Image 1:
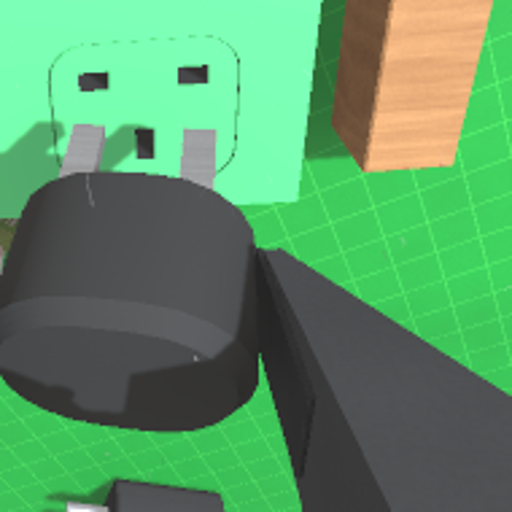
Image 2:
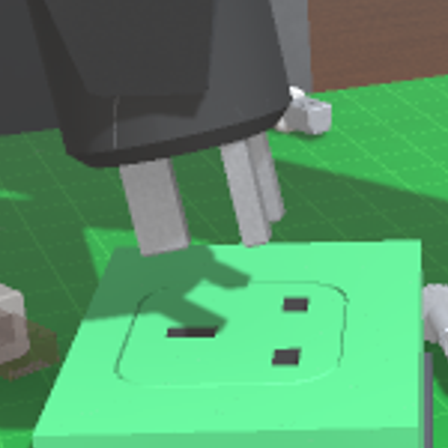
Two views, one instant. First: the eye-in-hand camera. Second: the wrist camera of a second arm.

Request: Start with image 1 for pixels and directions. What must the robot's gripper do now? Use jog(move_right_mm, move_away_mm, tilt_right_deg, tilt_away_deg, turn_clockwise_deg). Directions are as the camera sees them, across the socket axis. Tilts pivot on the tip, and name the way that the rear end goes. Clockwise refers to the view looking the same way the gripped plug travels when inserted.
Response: jog(1.4, -3.0, 12, -9, 0)
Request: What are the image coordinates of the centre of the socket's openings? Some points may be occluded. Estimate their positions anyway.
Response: (144, 115)
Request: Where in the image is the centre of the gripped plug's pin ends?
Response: (145, 166)
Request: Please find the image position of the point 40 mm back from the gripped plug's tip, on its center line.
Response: (120, 336)
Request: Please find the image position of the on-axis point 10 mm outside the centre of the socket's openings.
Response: (148, 138)
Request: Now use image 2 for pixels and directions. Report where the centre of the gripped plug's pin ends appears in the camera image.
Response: (210, 242)
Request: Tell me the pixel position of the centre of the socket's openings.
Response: (235, 331)
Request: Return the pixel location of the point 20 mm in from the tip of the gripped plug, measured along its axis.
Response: (182, 125)
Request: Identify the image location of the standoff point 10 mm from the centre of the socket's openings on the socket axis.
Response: (231, 277)
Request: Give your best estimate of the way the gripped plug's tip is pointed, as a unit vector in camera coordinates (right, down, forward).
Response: [0.20, 0.95, 0.24]
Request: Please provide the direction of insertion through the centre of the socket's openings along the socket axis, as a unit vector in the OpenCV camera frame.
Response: [0.01, 0.90, 0.43]
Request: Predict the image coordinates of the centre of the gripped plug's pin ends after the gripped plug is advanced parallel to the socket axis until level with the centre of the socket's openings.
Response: (218, 328)
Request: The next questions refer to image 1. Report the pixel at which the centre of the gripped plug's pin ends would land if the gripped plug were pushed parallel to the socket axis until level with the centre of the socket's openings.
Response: (140, 127)
